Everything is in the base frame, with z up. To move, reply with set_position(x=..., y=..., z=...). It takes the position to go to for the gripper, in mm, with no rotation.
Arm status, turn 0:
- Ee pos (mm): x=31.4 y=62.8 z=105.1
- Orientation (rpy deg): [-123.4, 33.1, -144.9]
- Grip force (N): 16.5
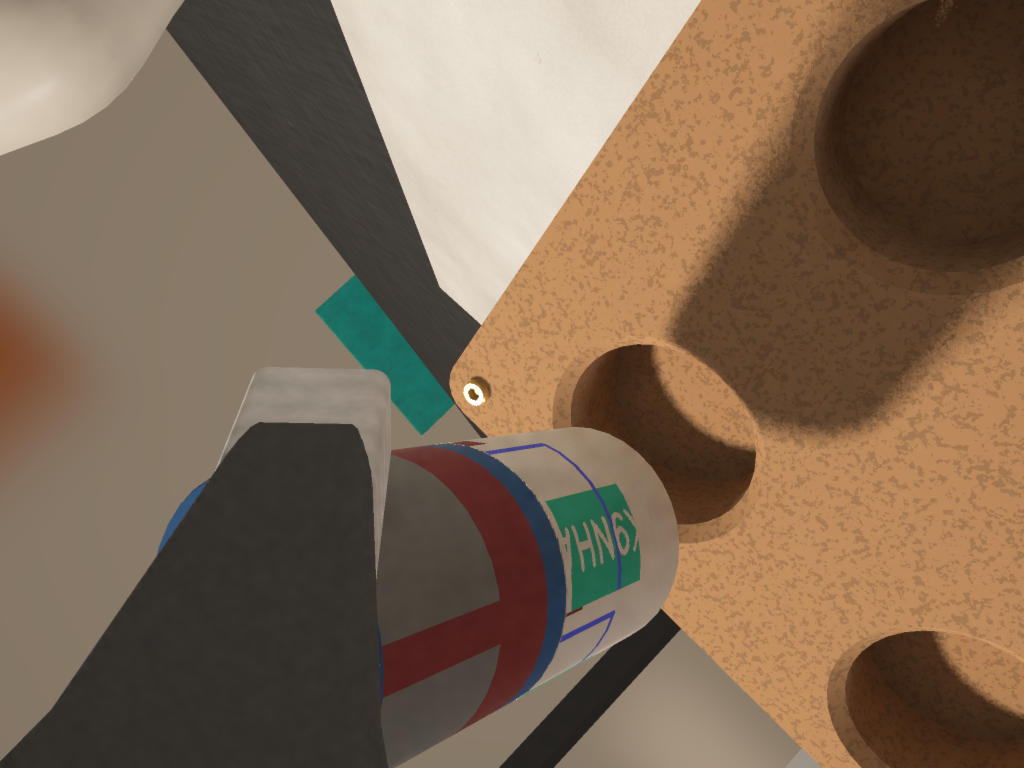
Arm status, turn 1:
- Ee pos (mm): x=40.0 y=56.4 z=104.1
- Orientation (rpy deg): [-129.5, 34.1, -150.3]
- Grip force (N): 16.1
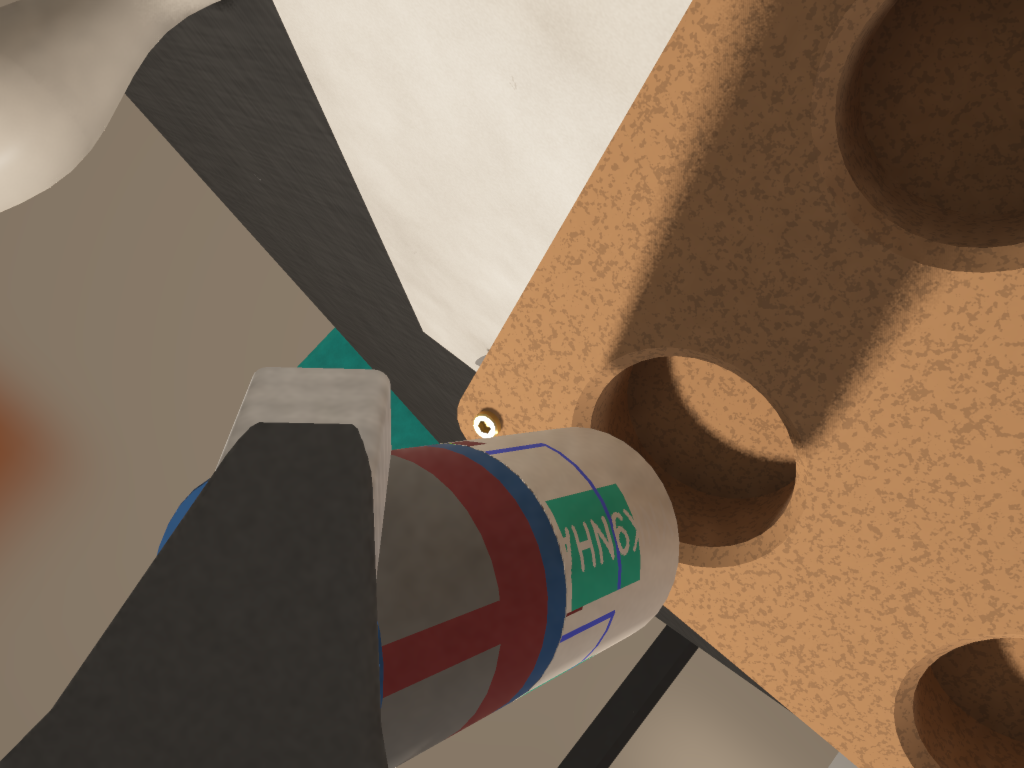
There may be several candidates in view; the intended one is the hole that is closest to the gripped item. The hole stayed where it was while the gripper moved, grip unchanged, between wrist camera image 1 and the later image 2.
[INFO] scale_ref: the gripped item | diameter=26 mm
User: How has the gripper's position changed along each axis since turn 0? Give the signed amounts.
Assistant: x=8.6 y=-6.4 z=-1.0
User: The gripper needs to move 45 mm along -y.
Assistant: set_position(x=40.0, y=11.4, z=104.1)
